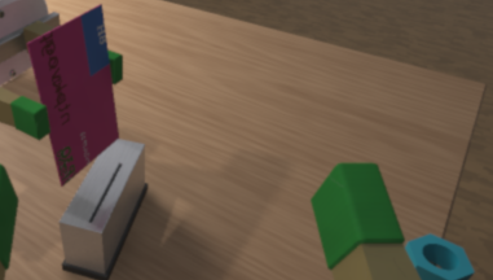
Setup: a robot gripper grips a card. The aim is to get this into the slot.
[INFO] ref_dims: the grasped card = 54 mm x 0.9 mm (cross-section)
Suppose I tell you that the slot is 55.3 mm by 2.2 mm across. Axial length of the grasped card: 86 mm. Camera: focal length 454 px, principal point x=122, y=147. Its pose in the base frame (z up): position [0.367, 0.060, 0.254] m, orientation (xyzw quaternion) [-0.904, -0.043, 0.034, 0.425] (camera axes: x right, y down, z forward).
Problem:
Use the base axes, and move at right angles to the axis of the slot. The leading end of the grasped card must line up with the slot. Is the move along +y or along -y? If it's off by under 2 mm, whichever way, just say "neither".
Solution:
+y
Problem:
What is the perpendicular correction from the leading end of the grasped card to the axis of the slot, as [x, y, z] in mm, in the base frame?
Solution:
[6.8, 3.8, 0.0]
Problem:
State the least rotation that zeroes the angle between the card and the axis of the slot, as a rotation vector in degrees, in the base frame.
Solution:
[3, 5, 0]
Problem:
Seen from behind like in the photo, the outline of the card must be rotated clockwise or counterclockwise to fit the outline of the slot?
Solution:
counterclockwise
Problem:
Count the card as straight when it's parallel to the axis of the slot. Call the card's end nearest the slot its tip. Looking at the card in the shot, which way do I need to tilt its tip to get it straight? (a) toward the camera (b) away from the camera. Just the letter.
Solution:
b
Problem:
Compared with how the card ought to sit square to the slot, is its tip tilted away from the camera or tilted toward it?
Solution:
Toward it
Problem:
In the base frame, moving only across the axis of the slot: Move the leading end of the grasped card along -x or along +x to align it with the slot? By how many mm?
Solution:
6.8 mm +x
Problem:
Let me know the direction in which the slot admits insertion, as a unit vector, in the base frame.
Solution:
[0.00, 0.00, -1.00]
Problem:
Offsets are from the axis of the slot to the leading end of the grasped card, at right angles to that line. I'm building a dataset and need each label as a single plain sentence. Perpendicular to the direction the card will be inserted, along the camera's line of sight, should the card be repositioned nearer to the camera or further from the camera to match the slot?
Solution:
It should be repositioned further from the camera.
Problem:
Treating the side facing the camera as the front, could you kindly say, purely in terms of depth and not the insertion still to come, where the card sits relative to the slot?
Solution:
In front of it
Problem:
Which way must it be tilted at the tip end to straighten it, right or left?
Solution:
left
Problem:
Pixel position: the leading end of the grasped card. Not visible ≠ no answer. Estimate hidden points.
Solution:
x=92, y=160
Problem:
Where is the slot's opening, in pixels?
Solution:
x=106, y=190
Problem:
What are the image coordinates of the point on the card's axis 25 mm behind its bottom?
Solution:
x=85, y=126
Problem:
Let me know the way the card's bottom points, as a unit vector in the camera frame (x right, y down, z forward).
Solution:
[0.10, 0.80, 0.59]
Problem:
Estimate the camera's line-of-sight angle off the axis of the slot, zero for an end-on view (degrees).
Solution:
45
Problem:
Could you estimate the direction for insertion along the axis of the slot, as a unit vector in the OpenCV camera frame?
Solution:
[0.02, 0.77, 0.64]
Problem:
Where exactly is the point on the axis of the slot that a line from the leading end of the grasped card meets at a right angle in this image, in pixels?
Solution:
x=104, y=157
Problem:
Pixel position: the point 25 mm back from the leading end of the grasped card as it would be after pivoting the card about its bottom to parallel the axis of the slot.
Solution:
x=89, y=127
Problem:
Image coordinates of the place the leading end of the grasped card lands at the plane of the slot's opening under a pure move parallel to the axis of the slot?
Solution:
x=95, y=194
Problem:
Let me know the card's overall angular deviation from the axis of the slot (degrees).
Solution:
6
